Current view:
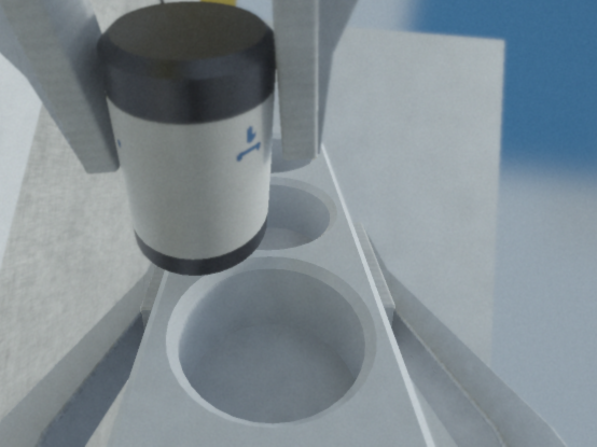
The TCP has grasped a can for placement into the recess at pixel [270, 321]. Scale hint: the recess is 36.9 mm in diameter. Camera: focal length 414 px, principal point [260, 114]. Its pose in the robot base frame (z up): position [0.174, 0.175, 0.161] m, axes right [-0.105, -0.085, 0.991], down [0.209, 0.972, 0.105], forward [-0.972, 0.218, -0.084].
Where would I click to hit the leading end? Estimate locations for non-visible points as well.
[202, 224]
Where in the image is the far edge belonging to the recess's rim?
[262, 262]
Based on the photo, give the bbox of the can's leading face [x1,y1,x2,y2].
[145, 186, 257, 272]
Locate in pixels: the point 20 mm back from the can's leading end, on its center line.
[197, 156]
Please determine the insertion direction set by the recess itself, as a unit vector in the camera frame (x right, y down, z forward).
[0.02, 0.95, 0.31]
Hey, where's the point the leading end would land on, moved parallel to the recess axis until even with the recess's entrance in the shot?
[205, 269]
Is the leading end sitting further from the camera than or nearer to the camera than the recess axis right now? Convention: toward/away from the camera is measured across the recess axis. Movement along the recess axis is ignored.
further
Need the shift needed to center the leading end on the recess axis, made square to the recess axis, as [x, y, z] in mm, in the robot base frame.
[14.2, 0.0, 16.6]
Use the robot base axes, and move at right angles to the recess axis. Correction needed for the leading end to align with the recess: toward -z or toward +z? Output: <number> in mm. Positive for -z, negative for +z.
-16.6
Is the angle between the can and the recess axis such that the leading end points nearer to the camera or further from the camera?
further
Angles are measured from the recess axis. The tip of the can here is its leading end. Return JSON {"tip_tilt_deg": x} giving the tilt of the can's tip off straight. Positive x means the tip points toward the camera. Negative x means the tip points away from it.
{"tip_tilt_deg": -16}
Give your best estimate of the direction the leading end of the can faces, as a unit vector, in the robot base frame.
[-0.36, 0.93, 0.01]
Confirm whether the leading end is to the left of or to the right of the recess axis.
left
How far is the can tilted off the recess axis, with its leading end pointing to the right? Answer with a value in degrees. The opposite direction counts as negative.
-1
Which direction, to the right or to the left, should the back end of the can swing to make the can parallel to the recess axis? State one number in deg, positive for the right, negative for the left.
-1
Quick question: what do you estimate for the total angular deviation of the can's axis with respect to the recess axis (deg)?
16°
